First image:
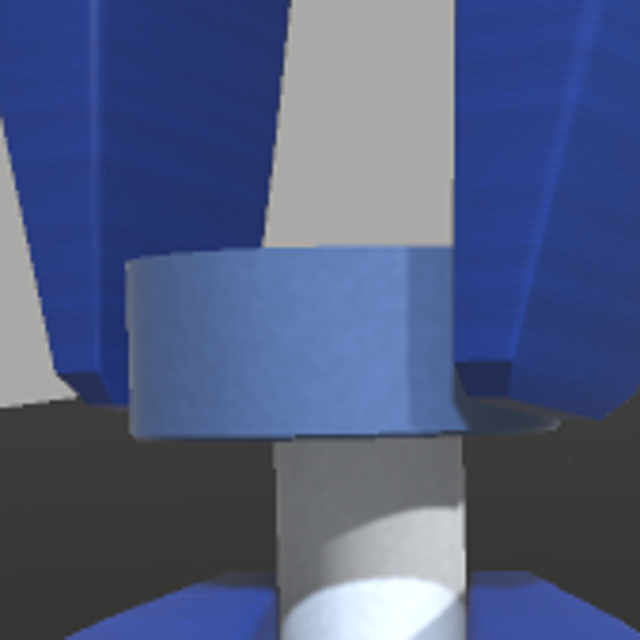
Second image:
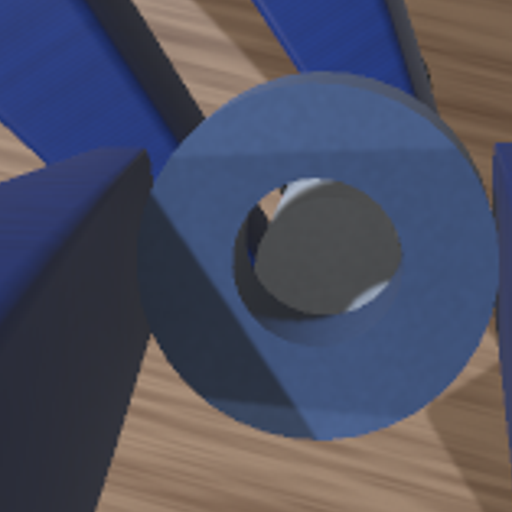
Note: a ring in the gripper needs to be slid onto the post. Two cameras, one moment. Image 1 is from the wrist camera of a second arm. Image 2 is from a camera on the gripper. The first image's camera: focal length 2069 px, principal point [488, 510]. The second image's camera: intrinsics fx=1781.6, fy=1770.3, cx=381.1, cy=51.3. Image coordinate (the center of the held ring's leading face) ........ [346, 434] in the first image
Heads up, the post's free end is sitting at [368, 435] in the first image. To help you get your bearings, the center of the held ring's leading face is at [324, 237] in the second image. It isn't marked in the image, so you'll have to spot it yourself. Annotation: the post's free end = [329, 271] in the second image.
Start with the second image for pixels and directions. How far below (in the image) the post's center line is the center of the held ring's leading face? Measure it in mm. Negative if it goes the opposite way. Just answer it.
-3

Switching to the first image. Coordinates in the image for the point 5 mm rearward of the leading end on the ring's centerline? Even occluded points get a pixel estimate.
[344, 347]

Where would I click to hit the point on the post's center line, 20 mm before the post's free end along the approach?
[360, 91]

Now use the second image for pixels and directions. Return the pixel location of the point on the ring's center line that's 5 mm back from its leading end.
[321, 249]

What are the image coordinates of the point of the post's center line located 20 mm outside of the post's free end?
[314, 333]

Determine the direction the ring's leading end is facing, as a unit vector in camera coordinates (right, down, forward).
[0.02, -0.07, 1.00]

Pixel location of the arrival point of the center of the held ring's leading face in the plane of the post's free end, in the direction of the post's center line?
[324, 237]

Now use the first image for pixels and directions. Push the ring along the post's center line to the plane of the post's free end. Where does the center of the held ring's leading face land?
[346, 437]
